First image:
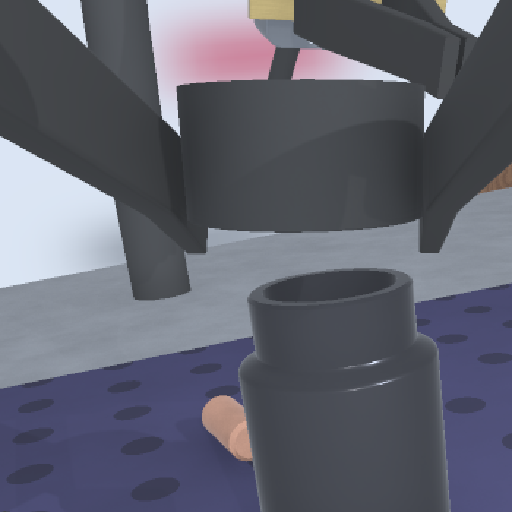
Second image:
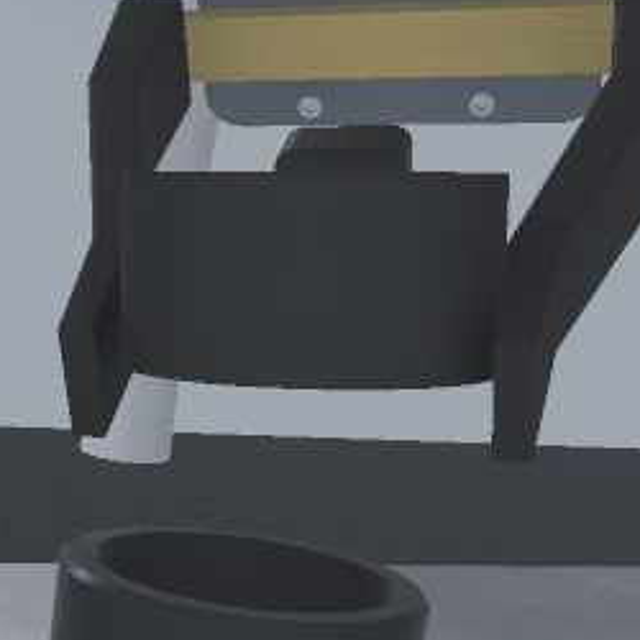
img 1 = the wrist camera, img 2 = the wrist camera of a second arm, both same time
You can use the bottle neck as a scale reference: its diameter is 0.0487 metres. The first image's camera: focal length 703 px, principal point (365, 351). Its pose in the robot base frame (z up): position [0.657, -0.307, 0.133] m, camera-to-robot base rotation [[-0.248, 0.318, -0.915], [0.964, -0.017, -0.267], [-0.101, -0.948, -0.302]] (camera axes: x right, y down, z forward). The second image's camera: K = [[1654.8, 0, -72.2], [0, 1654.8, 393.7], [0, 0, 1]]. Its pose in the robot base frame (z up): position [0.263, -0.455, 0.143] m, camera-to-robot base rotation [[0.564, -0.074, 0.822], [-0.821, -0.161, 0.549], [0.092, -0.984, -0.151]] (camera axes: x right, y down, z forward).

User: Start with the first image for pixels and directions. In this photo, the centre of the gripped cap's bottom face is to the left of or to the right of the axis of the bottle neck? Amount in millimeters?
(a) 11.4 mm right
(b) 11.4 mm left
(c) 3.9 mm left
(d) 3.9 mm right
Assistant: c
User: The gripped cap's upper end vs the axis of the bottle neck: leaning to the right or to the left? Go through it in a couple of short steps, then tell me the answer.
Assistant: Lower end at (306, 216)
20 mm back along its center line: (303, 128)
If it were straight, that would be at (295, 128)
The difference has a component of 8.0 px to the right
At about 4.36 px/mm, that's 8.0 / 4.36 = 1.8 mm
Its upper end leans asin(1.8 / 20) = 5° that way, so its lower end points to the left
Answer: Right
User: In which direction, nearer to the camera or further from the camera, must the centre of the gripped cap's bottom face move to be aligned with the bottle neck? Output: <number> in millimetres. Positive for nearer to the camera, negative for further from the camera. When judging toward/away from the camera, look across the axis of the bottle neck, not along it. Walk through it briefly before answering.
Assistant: The first image: lower end at (306, 216), bottle neck at (329, 284)
The second image: lower end at (305, 368), bottle neck at (242, 569)
Let g be the gap along the axis, d the offset away from the first image's camera, and s the offset to the right in the first image
s ≈ -3.9 mm
In the first image it looks 16.8 mm out along the axis: 0.98 g + 0.21 d = 16.8
In the second image it looks 30.8 mm out along the axis: 0.97 g - 0.23 d + 0.01 s = 30.8
Solving: g = 24.1 mm, d = -32.5 mm
Answer: -32.5
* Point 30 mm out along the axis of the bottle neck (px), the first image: (317, 180)
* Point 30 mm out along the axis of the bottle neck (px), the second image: (269, 346)
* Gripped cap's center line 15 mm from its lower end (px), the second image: (308, 267)
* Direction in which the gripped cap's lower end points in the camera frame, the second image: [0.00, 0.99, 0.12]
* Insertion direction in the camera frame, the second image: [-0.09, 0.98, 0.15]
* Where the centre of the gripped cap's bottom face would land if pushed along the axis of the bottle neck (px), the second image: (285, 525)
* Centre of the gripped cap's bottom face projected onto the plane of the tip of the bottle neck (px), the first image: (318, 313)
